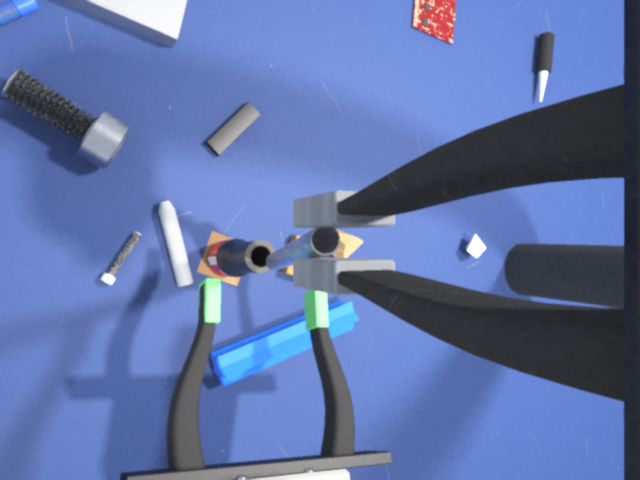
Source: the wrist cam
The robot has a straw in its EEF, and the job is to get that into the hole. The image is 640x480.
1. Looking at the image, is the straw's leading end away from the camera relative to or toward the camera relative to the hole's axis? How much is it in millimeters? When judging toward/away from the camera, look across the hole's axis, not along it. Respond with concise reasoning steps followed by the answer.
Tip at (274, 261), hole at (260, 256)
Gap along the axis ≈ 13.7 mm
Pushed straight in, it lands at (265, 262)
Its miss has a component of 4.5 px away from the camera
Scale that way ≈ 1.69 px/mm
Offset = 4.5 / 1.69 = 2.7 mm
Final answer: away, 2.7 mm
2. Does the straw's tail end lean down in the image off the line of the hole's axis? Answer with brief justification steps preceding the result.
Tip at (274, 261)
50 mm back along its center line: (287, 256)
If it were straight, that would be at (313, 260)
The difference has a component of 5.8 px up in the image
At about 2.25 px/mm, that's 5.8 / 2.25 = 2.6 mm
Its tail end leans asin(2.6 / 50) = 3° that way, so its tip points down in the image
Final answer: no
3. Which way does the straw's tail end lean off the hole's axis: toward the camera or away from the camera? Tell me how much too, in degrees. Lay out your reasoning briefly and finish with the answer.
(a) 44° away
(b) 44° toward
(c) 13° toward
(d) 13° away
If it were straight, the straw would be seen about 21° from end-on
It's seen about 8° from end-on
Its tail end leans 21 - 8 = 13° toward the camera, so its tip points away from the camera
Final answer: c
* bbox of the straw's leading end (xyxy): [265, 253, 282, 270]
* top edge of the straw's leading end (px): (273, 253)
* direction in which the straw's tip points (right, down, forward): [-0.20, 0.09, 0.97]
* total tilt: 14°
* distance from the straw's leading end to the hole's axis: 4.3 mm
